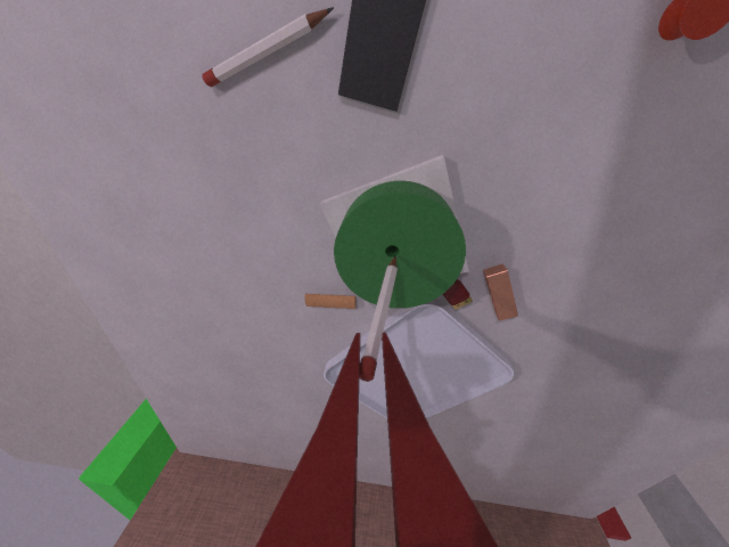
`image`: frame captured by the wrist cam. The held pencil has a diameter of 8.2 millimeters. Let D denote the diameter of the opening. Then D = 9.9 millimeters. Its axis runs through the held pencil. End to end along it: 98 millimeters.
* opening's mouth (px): (392,251)
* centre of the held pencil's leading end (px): (395,255)
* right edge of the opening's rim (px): (399,251)
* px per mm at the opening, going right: 1.3
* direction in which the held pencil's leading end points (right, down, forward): [0.23, -0.64, 0.73]
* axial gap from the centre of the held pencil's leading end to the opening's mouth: 1.2 mm
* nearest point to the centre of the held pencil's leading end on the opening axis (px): (392,252)
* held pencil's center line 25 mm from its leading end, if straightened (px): (395,273)
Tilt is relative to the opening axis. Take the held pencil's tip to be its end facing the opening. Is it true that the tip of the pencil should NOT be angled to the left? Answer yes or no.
no
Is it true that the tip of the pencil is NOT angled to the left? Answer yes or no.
yes
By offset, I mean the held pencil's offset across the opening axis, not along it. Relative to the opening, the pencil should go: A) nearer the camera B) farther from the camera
A
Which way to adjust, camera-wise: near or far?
Near.
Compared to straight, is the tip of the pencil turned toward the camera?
Yes
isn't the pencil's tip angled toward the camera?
yes
